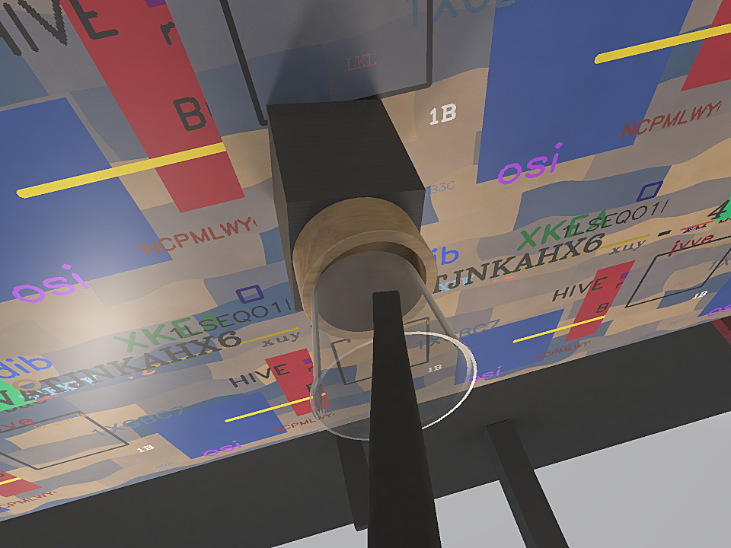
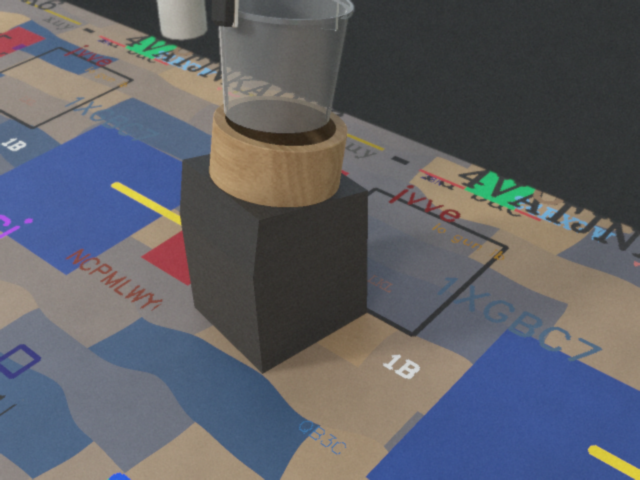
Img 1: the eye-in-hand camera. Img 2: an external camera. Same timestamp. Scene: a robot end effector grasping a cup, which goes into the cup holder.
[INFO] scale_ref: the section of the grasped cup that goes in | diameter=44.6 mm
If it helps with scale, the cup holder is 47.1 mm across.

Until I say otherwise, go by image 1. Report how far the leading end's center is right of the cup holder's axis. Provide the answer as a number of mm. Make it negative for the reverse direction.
-2.8

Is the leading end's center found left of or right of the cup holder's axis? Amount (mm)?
Left, 2.8 mm

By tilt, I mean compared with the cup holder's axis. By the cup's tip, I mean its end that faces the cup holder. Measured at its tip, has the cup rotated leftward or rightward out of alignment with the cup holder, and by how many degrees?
Rightward, 3°

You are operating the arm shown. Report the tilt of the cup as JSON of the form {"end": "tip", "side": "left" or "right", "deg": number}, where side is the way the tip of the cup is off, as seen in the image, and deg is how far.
{"end": "tip", "side": "right", "deg": 3}

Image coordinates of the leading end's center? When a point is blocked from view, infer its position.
[366, 296]

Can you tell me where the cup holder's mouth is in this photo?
[371, 289]

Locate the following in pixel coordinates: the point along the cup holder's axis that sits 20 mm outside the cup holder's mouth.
[385, 323]

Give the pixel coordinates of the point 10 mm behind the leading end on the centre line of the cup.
[371, 313]

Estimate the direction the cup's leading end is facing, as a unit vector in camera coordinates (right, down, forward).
[-0.20, -0.63, 0.75]

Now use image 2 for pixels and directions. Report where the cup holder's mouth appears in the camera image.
[281, 121]

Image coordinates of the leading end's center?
[277, 112]

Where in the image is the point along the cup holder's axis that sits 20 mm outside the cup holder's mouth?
[286, 76]

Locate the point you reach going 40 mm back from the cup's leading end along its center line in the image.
[283, 18]

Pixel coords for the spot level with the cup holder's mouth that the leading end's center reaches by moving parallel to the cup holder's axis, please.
[276, 119]

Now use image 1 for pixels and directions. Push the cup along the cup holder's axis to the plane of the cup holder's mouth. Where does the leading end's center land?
[364, 291]
